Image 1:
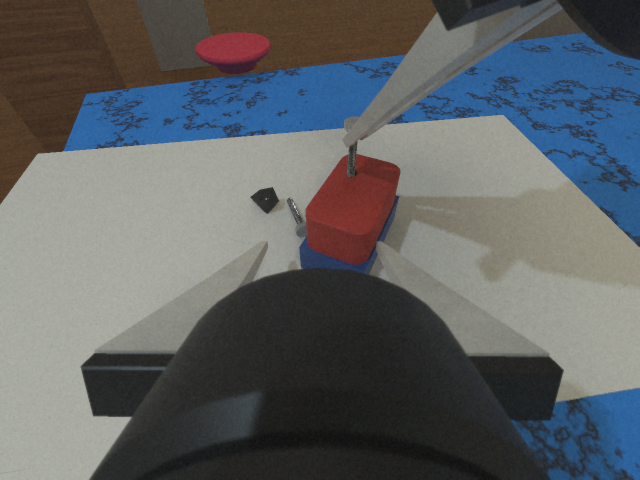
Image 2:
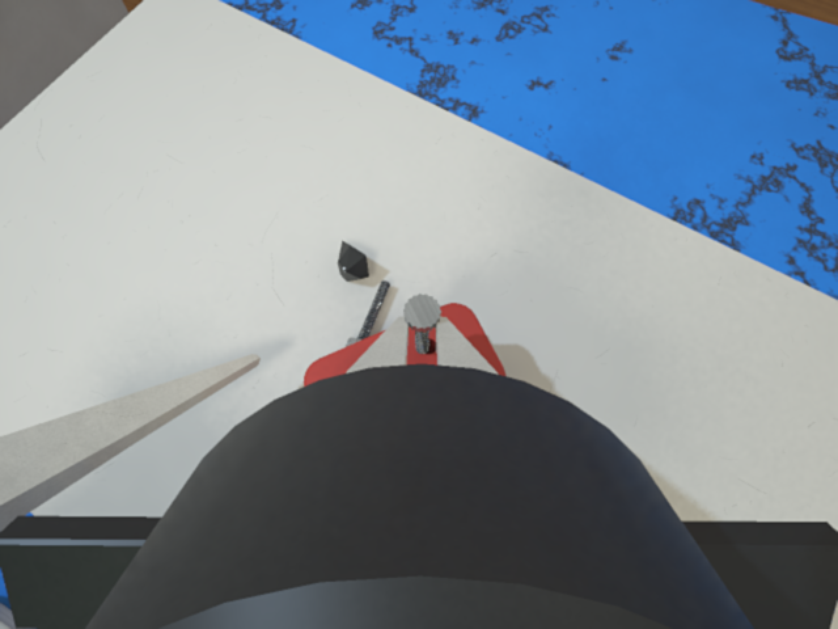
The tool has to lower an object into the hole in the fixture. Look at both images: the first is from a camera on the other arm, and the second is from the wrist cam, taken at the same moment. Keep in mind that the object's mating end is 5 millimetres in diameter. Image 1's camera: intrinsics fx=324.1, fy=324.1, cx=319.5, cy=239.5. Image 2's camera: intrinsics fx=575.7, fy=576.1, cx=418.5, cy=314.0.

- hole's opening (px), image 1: (352, 173)
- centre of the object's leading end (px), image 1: (350, 175)
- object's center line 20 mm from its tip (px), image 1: (352, 147)
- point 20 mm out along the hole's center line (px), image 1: (354, 146)
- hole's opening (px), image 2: (428, 346)
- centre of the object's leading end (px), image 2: (421, 348)
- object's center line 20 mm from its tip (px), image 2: (422, 329)
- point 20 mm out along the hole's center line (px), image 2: (429, 327)
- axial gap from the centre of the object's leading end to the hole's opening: 0.2 mm
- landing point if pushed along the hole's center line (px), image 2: (421, 348)
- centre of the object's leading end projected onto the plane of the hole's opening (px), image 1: (350, 175)
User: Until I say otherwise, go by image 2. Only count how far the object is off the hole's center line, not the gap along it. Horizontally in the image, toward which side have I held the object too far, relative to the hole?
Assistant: The left.
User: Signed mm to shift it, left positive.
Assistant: -2.5 mm
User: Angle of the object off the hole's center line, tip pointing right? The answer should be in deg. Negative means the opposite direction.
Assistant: 0
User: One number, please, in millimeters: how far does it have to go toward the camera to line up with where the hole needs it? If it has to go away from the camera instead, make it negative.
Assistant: -0.8 mm
